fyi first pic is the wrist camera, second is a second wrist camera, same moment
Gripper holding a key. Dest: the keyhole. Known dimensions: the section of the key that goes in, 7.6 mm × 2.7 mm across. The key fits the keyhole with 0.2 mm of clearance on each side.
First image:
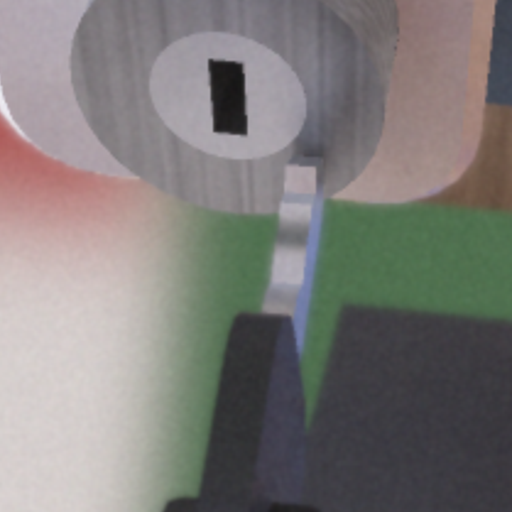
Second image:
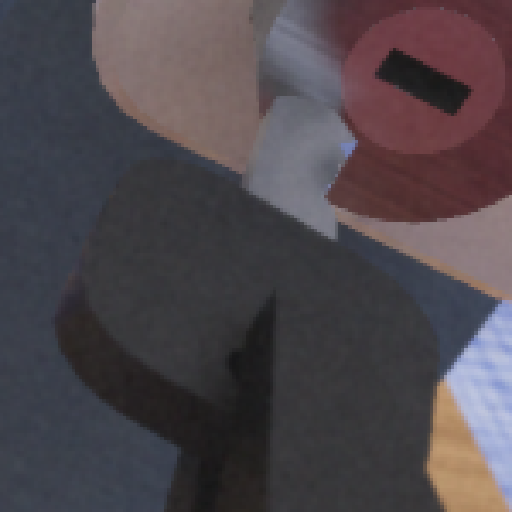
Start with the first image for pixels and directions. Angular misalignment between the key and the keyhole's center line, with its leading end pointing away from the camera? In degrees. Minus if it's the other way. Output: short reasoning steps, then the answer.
If it were straight, the key would be seen about 42° from end-on
It's seen about 54° from end-on
Its rear end leans 54 - 42 = 12° further from the camera, so its leading end points nearer to the camera
So: -12

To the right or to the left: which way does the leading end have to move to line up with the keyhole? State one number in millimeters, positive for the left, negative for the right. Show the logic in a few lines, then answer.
Leading end at [308, 164], keyhole at [228, 98]
Gap along the axis ≈ 0.4 mm
Pushed straight in, it lands at [309, 161]
Its miss has a component of 93.6 px to the right
Scale that way ≈ 11.52 px/mm
Offset = 93.6 / 11.52 = 8.1 mm
So: +8.1

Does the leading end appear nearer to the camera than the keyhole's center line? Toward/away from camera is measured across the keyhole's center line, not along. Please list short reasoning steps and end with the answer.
The first image: leading end at [308, 164], keyhole at [228, 98]
The second image: leading end at [314, 116], keyhole at [423, 82]
Let g be the gap along the axis, d the offset away from the first image's camera, and s the offset to the right in the first image
s ≈ 8.1 mm
In the first image it looks 3.4 mm out along the axis: 0.64 g + 0.77 d - 0.04 s = 3.4
In the second image it looks 0.7 mm out along the axis: 0.51 g - 0.72 d + 0.46 s = 0.7
Solving: g = 0.4 mm, d = 4.5 mm
So: No

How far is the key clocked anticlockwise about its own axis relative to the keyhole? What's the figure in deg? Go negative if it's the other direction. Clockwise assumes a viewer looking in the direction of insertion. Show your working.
Across its leading end, its midline runs from [293, 163] to [323, 165]
Matched to the keyhole, that would run from [293, 162] to [323, 165]
So it's rolled about 2° anticlockwise
So: +2

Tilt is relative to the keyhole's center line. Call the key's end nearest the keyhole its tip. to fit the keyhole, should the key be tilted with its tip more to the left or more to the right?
right
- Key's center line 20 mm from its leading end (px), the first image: [278, 356]
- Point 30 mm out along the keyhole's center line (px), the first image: [155, 355]
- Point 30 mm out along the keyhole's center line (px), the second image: [476, 306]
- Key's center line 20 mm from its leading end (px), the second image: [282, 235]
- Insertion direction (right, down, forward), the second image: [-0.10, -0.37, 0.92]
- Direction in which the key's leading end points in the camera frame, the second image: [0.08, -0.26, 0.96]
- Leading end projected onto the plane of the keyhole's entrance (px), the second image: [314, 114]

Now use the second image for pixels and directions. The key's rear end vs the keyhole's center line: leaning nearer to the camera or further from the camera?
Nearer

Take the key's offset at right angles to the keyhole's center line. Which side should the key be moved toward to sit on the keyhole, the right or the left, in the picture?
right
